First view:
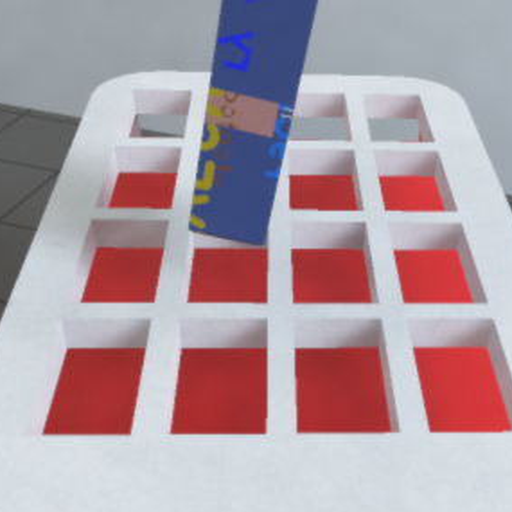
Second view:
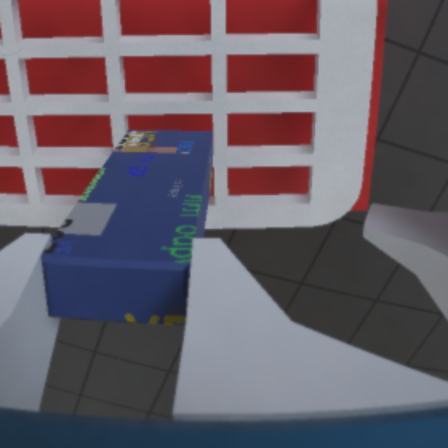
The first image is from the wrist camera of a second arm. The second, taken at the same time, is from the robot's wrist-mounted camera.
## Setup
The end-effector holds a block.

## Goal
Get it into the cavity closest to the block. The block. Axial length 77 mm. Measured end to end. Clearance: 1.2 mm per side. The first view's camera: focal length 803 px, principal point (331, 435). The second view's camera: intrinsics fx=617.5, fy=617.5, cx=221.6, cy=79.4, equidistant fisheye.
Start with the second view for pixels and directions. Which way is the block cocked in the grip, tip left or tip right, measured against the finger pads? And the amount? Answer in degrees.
Right, 2°

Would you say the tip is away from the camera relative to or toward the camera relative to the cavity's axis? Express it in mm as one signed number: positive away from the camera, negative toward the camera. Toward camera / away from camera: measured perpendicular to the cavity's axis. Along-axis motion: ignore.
-1.1

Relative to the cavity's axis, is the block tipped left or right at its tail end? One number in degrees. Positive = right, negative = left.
-4

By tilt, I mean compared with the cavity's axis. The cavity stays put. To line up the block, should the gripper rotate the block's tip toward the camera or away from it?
Rotate the tip 12° toward the camera.

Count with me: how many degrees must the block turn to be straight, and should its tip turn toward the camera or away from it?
12 degrees, toward the camera.
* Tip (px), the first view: (229, 206)
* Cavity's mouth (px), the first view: (227, 259)
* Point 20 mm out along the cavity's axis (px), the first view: (220, 140)
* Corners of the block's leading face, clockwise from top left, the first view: (204, 170), (260, 182), (257, 245), (193, 232)
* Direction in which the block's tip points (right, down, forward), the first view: [-0.25, 0.72, 0.64]
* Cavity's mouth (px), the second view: (169, 135)
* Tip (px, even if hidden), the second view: (171, 149)
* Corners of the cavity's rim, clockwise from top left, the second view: (123, 114), (213, 113), (213, 155), (127, 156)
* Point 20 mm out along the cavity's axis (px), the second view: (163, 171)
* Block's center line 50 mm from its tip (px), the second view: (142, 223)
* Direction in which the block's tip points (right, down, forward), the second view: [0.03, -0.17, 0.98]
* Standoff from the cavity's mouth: 10.2 mm
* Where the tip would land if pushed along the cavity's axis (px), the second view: (173, 132)
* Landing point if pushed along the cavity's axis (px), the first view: (232, 263)
